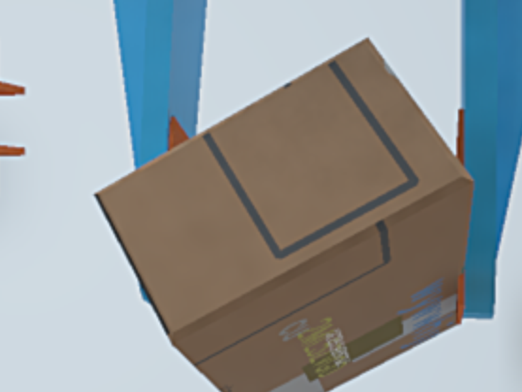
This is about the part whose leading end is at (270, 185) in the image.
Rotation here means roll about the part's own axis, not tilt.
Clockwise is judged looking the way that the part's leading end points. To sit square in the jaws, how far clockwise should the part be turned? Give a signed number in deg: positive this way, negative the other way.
-32
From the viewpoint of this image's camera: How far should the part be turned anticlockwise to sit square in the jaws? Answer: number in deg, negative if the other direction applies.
-32
